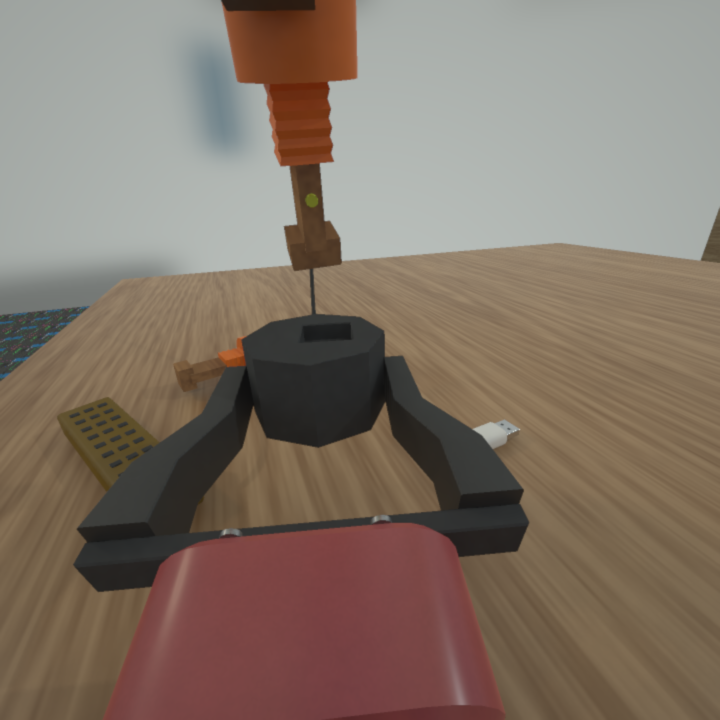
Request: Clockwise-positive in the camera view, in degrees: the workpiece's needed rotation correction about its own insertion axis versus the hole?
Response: 11°
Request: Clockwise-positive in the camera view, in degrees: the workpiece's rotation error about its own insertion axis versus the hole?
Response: -11°
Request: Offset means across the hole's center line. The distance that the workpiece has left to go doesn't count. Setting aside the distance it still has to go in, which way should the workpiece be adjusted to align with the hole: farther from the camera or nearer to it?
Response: Nearer
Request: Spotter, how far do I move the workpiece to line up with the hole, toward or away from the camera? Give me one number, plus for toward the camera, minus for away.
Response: +5 mm
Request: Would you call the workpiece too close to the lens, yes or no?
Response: No
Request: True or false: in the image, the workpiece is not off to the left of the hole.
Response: False
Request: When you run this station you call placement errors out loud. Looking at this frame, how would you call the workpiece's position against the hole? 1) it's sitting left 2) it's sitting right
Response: 1
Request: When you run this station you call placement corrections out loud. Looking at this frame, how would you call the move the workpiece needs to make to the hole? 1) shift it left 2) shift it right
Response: 2
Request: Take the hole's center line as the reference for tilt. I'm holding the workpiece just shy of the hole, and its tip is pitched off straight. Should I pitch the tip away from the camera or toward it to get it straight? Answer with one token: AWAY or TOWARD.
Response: TOWARD
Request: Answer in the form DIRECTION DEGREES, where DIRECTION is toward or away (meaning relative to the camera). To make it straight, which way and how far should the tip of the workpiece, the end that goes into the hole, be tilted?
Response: toward 16
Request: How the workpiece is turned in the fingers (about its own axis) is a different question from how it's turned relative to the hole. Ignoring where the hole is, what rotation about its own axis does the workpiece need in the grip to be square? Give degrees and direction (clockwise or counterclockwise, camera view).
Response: 11° clockwise
